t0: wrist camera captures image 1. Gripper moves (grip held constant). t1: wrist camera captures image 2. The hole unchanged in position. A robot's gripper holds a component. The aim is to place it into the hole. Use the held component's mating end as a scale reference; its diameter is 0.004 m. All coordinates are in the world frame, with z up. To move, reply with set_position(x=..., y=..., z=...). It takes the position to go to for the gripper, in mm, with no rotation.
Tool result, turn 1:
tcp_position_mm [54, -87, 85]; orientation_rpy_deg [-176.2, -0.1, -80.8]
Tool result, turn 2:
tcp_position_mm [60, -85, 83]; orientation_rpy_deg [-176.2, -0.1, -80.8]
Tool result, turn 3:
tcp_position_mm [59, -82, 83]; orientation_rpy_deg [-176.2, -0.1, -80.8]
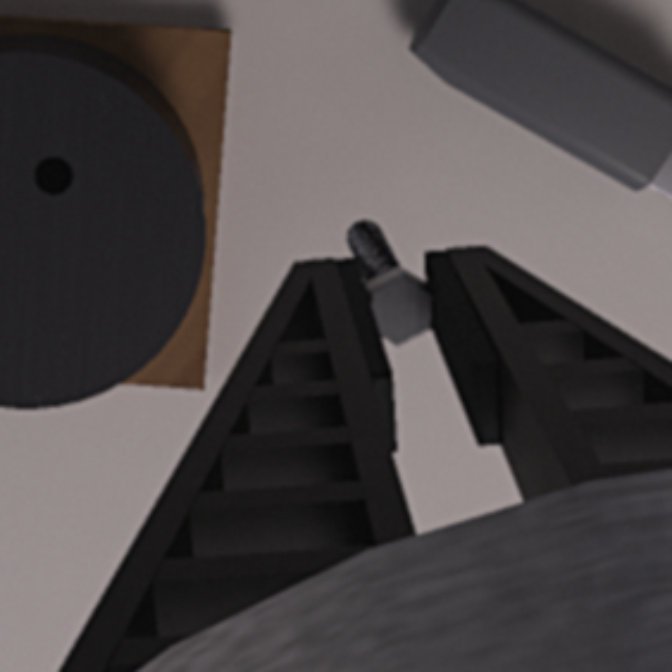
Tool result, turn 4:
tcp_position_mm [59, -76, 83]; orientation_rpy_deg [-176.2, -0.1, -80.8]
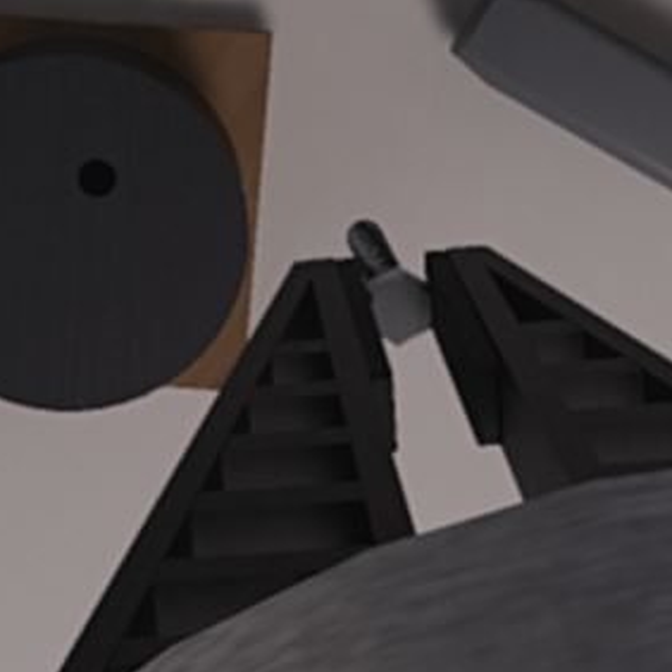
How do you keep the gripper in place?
set_position(x=59, y=-76, z=83)
